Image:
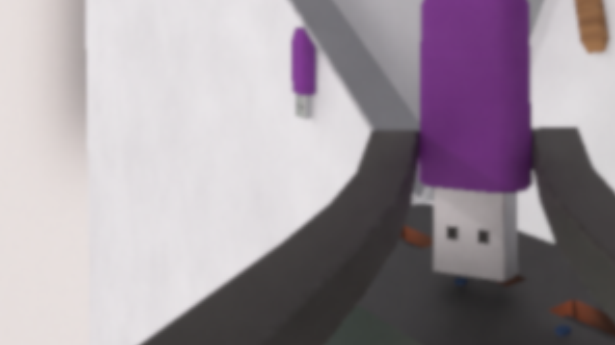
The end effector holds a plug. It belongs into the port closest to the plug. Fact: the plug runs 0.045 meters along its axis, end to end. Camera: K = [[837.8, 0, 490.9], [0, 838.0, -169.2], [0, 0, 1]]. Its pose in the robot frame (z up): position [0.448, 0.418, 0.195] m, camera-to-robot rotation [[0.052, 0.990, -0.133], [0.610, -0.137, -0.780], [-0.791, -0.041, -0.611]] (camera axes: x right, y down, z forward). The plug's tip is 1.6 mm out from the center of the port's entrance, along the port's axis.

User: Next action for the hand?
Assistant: Tilt the plug's tail end 3 degrees left and 5 degrees closer to the camera, pivoting on its leading end. Twist it 25 degrees clockwise, as seen from its tail end. Move the plug 2 mm right and 5 mm farther from the camera. Then slide it straight in.
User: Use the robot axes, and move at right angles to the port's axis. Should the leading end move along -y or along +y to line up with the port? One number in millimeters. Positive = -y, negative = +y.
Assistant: +2
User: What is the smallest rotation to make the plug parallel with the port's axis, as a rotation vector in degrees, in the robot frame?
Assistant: [0, 5, -3]
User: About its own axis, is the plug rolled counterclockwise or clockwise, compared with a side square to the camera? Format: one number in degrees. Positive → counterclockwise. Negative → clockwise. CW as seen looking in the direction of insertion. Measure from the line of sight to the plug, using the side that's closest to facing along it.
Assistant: -29
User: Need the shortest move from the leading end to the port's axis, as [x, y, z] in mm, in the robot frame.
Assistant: [0.0, -2.4, -4.4]
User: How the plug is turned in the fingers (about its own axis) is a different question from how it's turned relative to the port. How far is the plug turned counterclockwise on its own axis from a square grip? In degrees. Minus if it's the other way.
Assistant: -29
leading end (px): [475, 273]
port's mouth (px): [489, 272]
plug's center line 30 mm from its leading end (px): [474, 61]
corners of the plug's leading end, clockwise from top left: [432, 272], [447, 264], [518, 274], [504, 283]
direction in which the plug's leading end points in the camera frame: [0.01, 0.97, -0.22]
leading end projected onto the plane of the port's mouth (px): [475, 285]
